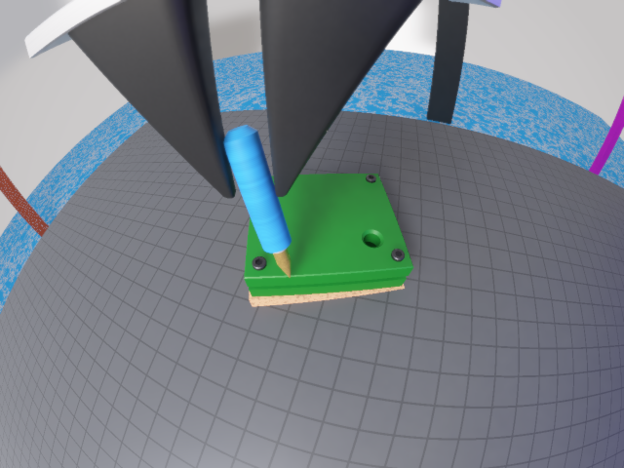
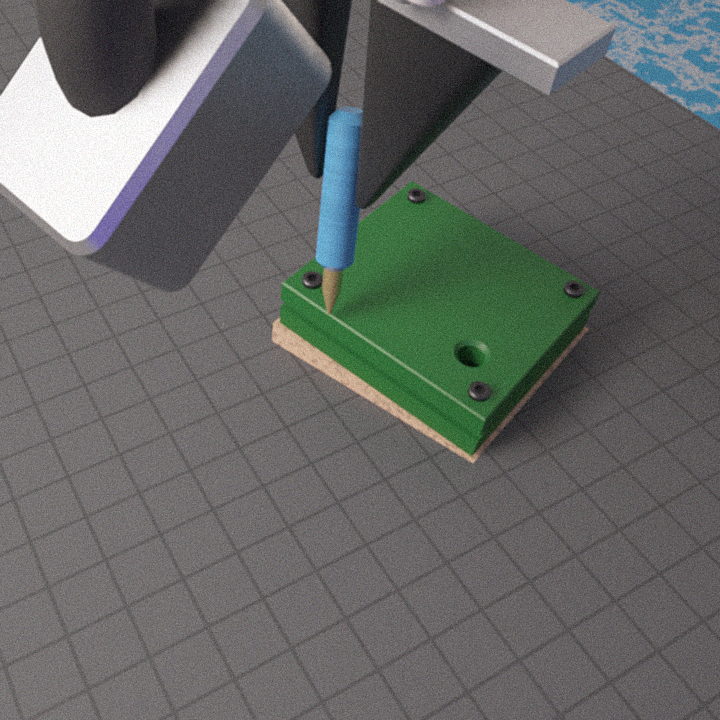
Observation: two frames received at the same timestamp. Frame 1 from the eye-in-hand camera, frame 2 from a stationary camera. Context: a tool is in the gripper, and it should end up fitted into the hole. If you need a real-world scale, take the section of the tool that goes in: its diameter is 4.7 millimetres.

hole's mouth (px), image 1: (372, 238)
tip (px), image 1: (289, 276)
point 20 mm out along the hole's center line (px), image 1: (384, 202)
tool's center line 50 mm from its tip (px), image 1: (238, 130)
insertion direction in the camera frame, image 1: [-0.02, 0.63, 0.78]
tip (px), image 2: (329, 314)
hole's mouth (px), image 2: (472, 353)
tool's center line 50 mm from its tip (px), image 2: (350, 112)
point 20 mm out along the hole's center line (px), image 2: (489, 298)
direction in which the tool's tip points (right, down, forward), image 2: [-0.11, 0.86, 0.50]
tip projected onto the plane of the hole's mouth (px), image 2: (328, 317)
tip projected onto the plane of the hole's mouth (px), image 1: (289, 278)
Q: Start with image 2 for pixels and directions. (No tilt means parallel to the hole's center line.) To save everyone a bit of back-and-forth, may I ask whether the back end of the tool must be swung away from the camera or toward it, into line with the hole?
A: Toward
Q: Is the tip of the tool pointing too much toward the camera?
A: Yes
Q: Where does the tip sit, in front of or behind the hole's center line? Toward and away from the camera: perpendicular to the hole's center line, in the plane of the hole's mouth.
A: behind
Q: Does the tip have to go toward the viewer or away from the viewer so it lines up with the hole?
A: toward
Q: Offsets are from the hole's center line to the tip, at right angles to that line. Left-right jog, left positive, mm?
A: -36.3 mm
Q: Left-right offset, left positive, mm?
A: 36.3 mm
